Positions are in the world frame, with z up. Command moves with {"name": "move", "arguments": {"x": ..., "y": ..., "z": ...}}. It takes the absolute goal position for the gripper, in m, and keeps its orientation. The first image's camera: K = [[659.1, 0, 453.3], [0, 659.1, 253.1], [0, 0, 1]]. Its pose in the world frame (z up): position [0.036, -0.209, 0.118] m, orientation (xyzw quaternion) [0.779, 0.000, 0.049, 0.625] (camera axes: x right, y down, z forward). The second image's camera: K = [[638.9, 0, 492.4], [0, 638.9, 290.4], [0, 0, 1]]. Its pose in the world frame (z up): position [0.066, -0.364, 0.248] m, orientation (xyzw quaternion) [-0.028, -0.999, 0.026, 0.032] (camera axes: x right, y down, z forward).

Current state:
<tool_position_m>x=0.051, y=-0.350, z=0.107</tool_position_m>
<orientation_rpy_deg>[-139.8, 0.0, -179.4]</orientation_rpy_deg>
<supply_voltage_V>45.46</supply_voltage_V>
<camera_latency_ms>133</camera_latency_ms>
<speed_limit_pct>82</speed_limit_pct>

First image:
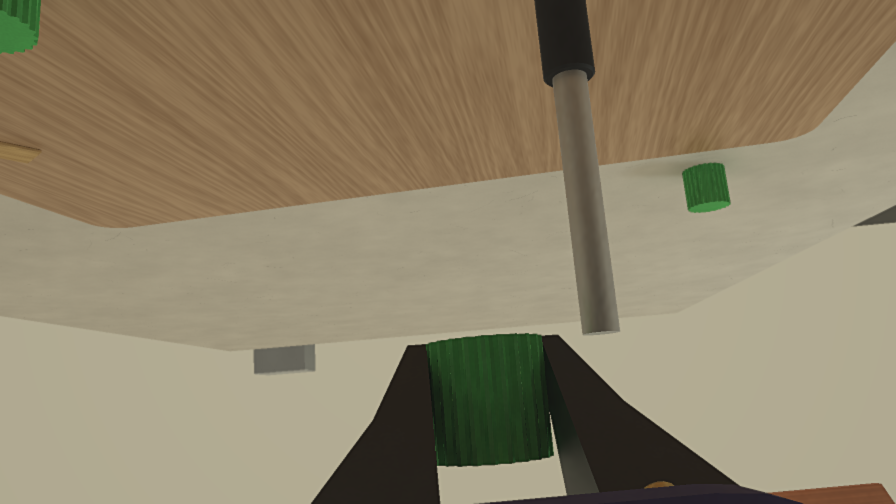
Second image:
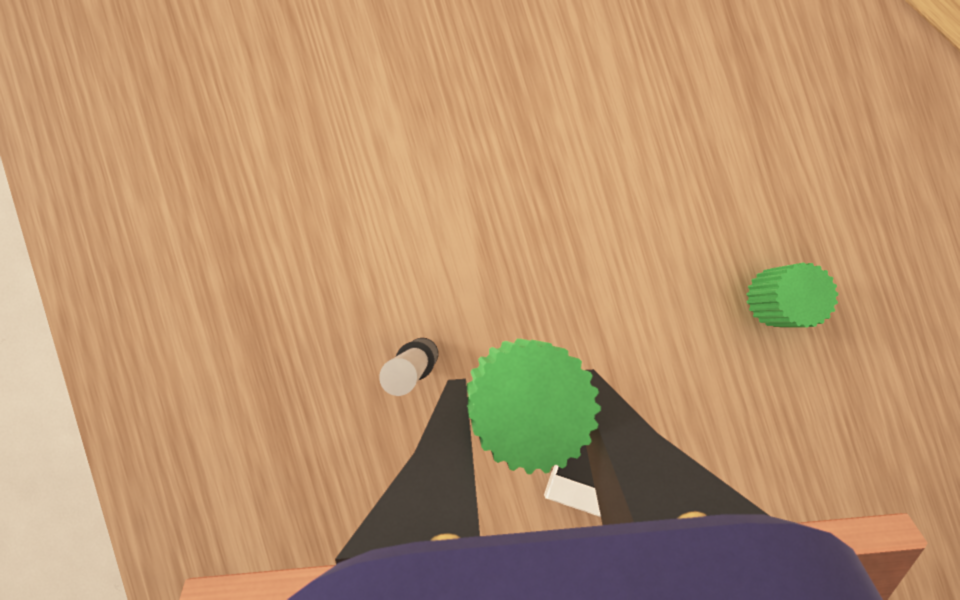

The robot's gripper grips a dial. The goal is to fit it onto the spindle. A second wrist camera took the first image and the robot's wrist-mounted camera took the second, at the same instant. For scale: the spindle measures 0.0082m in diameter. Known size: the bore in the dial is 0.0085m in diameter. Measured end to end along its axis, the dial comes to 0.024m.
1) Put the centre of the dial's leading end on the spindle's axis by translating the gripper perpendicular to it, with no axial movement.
{"name": "move", "arguments": {"x": 0.078, "y": -0.355, "z": 0.107}}
